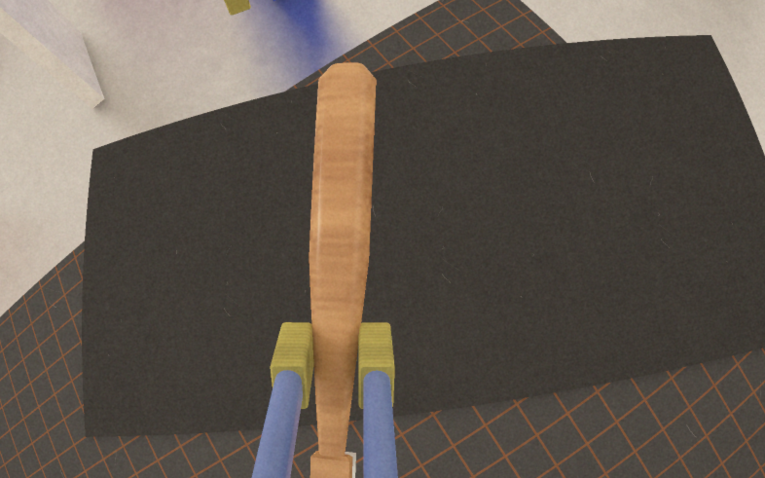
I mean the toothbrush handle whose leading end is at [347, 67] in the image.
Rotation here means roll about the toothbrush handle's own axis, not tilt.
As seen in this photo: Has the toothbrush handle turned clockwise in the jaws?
no

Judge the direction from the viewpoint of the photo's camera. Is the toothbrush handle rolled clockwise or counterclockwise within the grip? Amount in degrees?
counterclockwise, 12 deg
